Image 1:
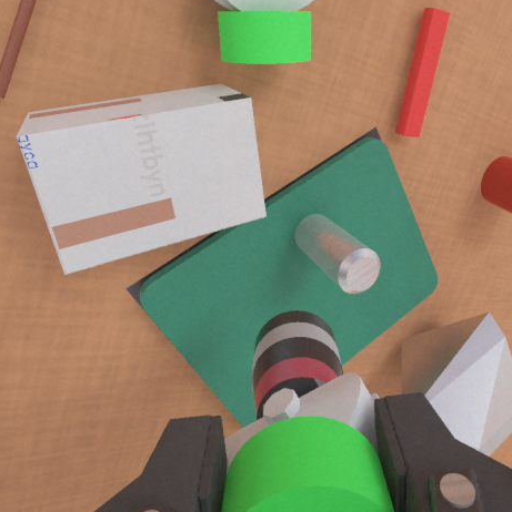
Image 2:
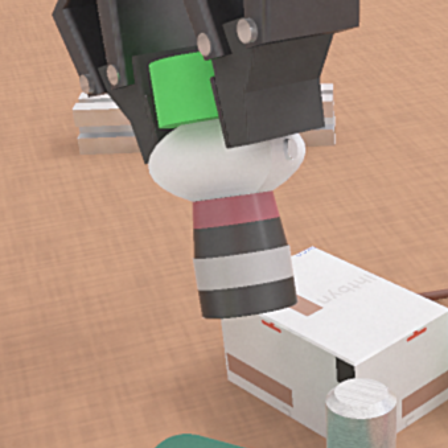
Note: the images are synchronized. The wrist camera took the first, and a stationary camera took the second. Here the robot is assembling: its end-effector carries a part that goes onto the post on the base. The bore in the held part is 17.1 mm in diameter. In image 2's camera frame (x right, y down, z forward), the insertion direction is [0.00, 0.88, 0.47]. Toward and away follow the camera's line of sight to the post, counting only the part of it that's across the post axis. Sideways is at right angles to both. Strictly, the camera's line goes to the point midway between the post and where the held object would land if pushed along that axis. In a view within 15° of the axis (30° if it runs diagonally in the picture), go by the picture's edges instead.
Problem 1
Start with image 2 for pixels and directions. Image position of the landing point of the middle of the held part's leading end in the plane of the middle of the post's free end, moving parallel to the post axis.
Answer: (252, 356)
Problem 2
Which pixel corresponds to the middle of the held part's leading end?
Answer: (250, 310)
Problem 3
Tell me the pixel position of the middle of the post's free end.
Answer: (361, 391)
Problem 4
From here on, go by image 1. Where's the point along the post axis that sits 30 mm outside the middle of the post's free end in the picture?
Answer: (424, 325)
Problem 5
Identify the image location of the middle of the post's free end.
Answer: (362, 274)
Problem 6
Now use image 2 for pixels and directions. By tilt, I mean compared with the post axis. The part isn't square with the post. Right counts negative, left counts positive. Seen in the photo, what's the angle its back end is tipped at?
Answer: 7°
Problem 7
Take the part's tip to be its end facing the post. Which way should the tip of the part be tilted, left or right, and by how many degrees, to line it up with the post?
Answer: Left, 7 degrees
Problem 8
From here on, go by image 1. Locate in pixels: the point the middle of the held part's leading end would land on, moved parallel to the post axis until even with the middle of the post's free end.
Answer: (279, 324)
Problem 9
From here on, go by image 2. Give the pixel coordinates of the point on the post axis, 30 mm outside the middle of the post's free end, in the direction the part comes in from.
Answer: (360, 268)
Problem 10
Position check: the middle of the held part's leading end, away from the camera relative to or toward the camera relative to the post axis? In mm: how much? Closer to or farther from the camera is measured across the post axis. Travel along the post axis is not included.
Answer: away, 17.5 mm
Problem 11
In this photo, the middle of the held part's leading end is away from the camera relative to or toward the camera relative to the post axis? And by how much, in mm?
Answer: away, 17.5 mm
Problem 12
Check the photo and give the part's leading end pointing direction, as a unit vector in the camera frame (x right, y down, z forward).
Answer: [0.14, 0.98, 0.14]
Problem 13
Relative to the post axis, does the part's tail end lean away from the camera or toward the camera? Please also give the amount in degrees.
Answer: away, 20 degrees
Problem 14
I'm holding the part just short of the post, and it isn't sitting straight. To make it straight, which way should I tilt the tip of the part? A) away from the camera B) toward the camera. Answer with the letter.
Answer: A
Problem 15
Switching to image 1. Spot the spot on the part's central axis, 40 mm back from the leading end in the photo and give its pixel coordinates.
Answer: (303, 470)
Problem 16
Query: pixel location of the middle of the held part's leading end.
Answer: (295, 347)
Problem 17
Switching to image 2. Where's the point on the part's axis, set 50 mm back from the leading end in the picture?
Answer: (215, 89)
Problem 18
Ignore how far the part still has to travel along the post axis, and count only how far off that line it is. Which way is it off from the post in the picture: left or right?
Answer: Left
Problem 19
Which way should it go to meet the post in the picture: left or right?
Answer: Right
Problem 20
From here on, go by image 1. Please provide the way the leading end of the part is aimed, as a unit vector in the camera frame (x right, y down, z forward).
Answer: [-0.09, -0.17, 0.98]
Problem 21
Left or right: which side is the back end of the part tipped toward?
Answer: Left
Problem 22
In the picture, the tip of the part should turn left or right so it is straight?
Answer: left
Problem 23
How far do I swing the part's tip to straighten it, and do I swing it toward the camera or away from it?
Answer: 17°, toward the camera
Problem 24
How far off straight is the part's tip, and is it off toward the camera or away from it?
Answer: 17°, away from the camera
